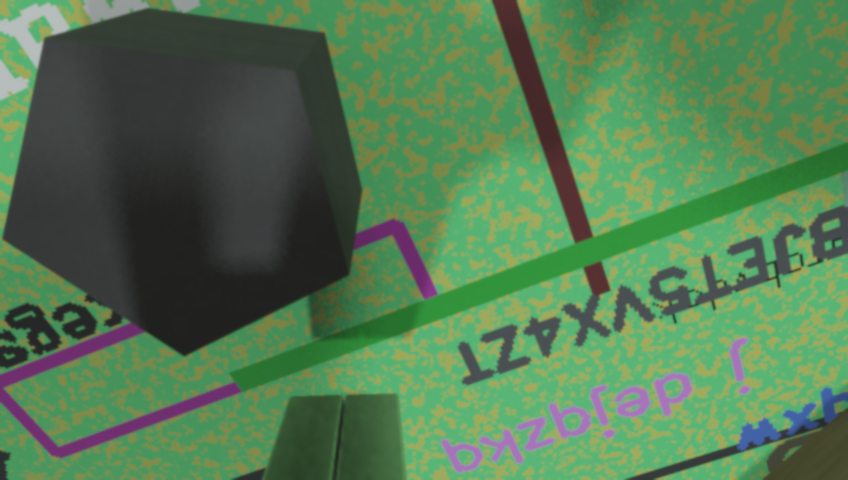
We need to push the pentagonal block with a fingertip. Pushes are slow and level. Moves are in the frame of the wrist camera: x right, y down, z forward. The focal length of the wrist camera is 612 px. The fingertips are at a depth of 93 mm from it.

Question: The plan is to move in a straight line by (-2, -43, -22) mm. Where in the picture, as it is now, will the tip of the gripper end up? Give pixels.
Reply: (305, 108)

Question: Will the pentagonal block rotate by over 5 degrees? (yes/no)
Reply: yes
